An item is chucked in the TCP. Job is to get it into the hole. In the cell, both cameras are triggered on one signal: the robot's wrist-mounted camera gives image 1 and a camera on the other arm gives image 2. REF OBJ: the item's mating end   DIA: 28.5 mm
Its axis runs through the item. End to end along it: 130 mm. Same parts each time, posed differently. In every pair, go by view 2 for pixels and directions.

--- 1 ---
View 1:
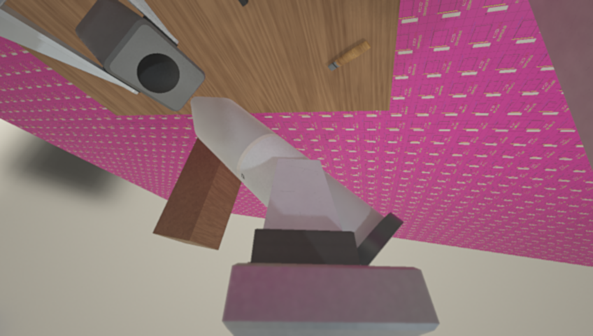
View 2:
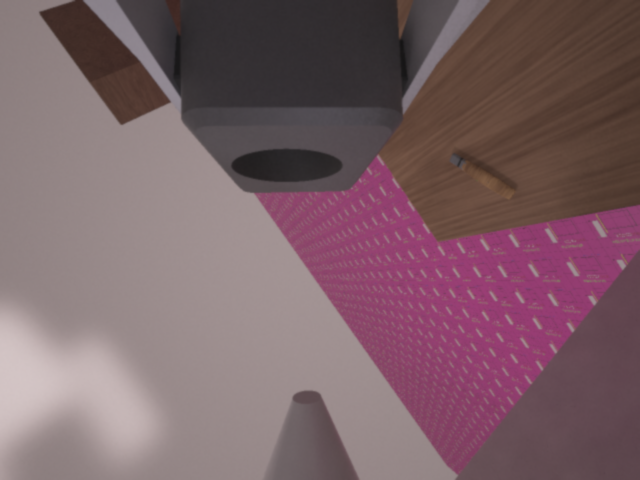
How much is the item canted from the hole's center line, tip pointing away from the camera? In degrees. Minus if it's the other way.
0
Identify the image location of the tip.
(306, 396)
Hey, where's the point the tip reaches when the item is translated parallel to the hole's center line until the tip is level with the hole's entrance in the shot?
(299, 163)

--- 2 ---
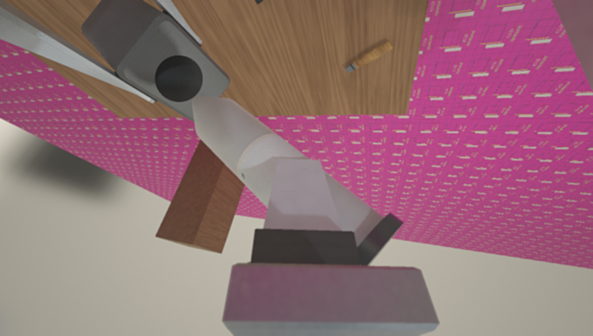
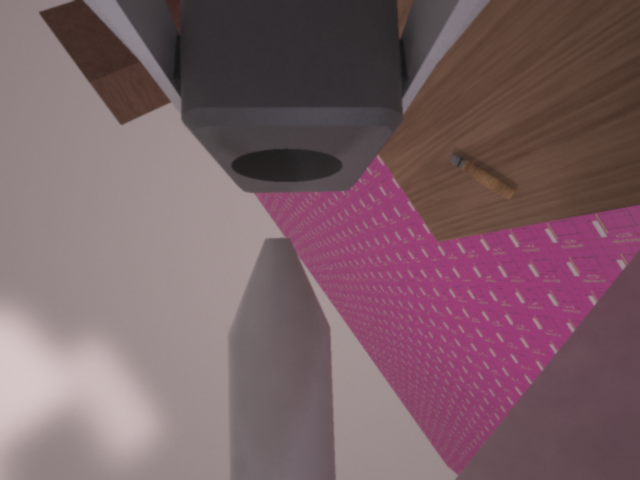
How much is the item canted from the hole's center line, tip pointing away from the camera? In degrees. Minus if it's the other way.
0
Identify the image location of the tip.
(277, 238)
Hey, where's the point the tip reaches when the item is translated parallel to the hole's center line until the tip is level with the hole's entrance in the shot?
(275, 173)

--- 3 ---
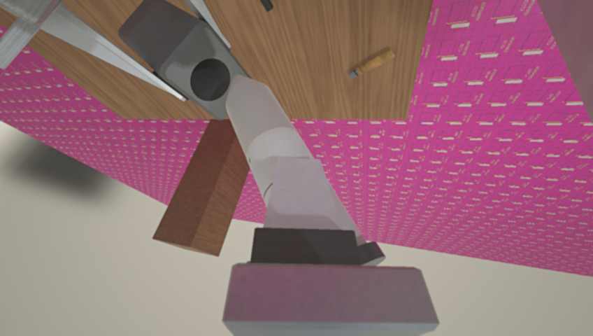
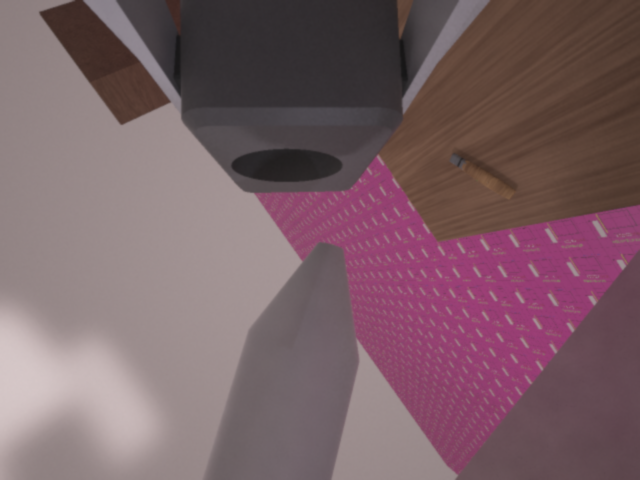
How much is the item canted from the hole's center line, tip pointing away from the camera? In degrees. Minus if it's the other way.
7
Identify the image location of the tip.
(330, 246)
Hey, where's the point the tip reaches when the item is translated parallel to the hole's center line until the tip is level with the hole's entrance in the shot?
(327, 166)

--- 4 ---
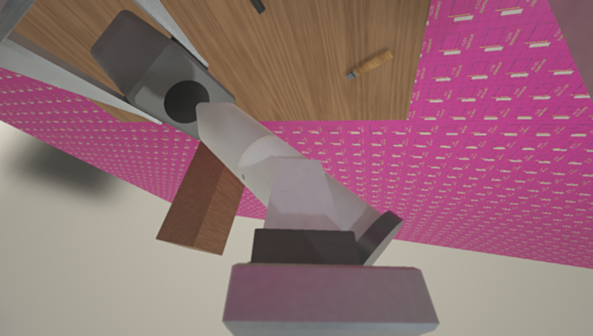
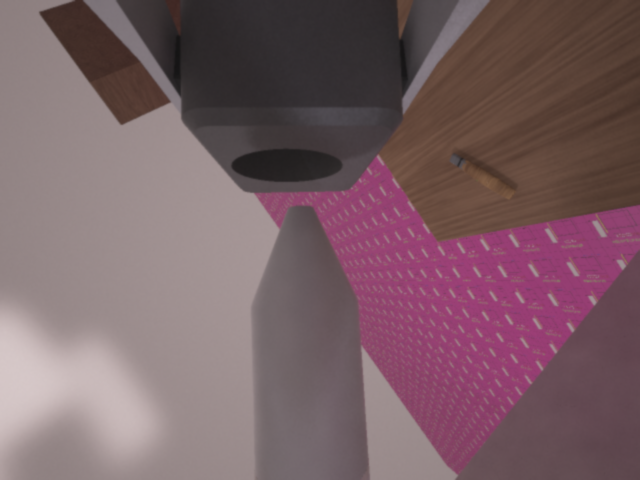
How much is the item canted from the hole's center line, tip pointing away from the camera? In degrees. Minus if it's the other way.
3
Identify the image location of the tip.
(300, 208)
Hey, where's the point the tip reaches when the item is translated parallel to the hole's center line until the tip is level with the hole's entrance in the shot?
(299, 170)
